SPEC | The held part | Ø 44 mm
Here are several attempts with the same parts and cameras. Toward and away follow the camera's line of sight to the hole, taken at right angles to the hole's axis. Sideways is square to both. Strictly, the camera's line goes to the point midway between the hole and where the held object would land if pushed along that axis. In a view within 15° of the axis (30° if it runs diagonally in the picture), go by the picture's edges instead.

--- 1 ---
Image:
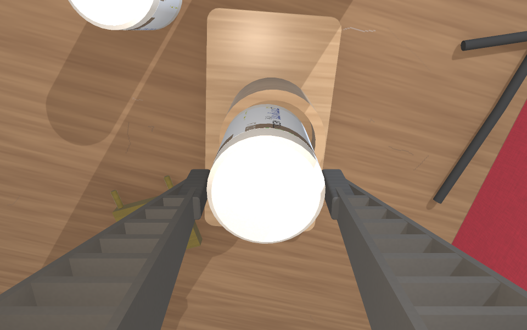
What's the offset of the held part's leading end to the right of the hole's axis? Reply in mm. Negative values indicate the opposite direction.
-3
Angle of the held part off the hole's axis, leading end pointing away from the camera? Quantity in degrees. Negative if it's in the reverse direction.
0.0
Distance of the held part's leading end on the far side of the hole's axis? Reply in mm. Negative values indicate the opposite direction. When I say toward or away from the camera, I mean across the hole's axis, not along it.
0
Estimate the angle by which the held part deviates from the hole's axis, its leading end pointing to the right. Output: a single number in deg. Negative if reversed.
0.0
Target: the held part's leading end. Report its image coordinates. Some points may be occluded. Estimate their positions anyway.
[266, 144]
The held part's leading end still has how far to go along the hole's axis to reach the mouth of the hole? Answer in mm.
2 mm

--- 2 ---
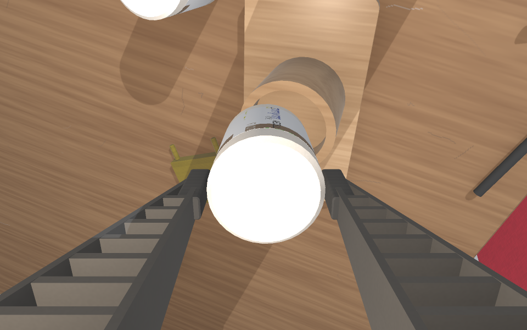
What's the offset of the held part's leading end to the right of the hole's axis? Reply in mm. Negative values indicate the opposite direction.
-5
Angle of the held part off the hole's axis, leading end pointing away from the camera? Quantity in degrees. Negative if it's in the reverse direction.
17.3
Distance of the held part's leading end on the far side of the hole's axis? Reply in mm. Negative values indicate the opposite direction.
3
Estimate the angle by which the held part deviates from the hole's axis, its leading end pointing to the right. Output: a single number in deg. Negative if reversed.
-9.6
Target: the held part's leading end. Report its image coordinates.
[266, 144]
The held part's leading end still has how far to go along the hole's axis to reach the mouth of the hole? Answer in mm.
21 mm

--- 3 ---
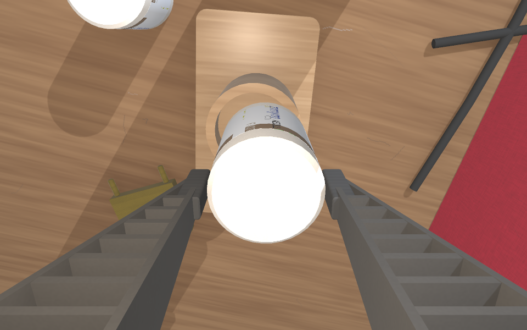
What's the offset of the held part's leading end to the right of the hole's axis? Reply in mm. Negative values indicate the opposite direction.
6
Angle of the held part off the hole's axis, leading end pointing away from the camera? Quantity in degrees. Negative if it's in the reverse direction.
-1.1
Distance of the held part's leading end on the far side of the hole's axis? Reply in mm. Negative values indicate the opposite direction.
0
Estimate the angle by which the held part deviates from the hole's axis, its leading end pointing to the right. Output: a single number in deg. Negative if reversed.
-0.9
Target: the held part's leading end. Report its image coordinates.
[264, 143]
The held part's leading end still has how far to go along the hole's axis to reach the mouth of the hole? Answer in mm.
22 mm

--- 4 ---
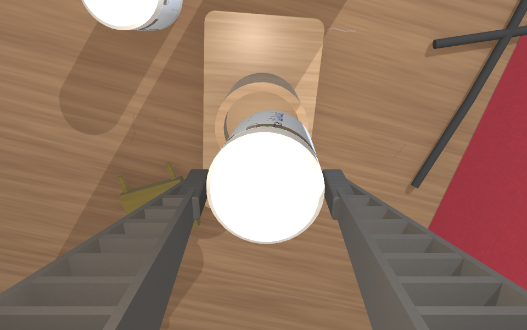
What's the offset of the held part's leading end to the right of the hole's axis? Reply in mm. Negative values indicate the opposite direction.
5
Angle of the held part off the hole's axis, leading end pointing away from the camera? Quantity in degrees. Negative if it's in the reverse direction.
4.0
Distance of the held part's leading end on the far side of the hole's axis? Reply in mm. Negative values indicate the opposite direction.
4
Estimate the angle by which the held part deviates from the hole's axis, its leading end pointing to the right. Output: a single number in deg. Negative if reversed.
3.0
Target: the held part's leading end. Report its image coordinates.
[271, 150]
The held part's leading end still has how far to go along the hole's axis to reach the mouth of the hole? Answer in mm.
30 mm

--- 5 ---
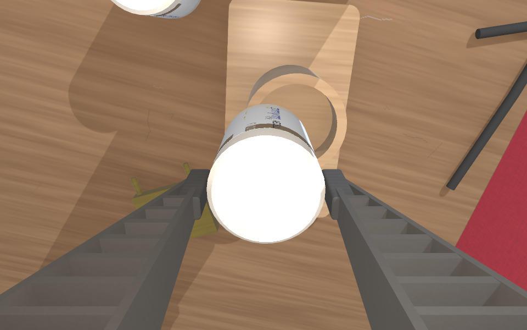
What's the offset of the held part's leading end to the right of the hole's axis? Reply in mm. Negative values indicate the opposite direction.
-17
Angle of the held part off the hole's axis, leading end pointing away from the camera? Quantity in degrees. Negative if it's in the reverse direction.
0.0
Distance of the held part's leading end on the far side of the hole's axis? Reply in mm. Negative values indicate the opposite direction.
5
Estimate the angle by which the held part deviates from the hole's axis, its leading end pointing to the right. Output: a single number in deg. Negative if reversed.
0.0
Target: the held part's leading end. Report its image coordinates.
[266, 144]
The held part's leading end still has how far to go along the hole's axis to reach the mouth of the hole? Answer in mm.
10 mm

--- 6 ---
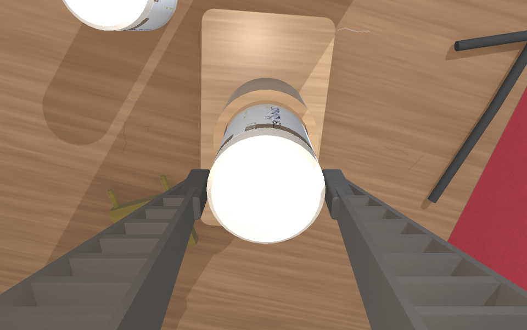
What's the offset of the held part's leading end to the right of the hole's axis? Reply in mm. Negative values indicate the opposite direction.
0
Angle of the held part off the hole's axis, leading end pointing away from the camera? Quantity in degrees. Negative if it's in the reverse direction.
0.0
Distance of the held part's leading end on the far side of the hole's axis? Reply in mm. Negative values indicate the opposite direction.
0
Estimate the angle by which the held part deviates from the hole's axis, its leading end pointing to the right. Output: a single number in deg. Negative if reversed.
0.0
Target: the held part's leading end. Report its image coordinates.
[266, 144]
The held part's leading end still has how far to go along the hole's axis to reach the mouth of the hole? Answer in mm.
3 mm
